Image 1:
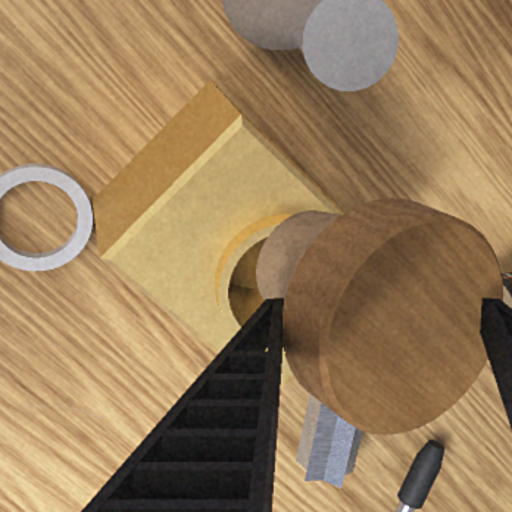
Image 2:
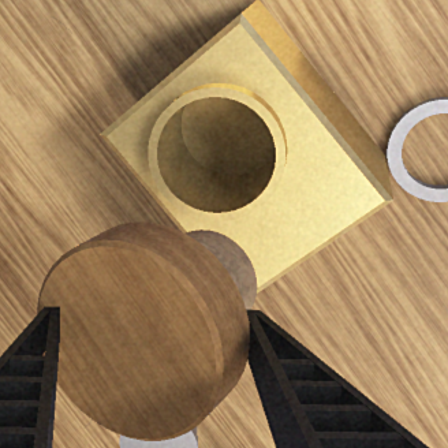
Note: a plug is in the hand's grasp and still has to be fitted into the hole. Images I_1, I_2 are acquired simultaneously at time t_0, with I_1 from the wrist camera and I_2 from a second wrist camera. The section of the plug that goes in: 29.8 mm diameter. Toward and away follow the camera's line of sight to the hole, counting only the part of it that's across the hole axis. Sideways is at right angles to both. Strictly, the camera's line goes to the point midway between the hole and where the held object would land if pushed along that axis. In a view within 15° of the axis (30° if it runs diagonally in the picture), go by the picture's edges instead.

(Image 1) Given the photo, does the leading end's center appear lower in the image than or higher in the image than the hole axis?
higher
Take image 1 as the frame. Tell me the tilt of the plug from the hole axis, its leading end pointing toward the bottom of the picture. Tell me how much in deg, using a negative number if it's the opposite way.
+1
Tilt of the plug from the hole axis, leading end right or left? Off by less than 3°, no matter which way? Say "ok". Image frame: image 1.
left
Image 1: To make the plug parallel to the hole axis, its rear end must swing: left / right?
left
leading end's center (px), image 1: x=304, y=263
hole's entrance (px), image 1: x=288, y=288
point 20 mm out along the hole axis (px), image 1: x=307, y=320
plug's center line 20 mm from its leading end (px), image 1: x=358, y=294
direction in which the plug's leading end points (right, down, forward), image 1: [-0.54, -0.26, 0.80]
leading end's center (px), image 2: x=209, y=278
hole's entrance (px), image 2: x=215, y=156
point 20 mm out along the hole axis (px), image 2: x=204, y=176
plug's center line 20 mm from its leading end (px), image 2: x=168, y=309
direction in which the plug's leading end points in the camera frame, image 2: [0.54, -0.29, 0.79]
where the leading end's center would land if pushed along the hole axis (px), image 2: x=226, y=231
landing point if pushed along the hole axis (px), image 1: x=270, y=214
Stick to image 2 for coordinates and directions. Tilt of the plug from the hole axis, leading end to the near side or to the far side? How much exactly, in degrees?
6° to the near side
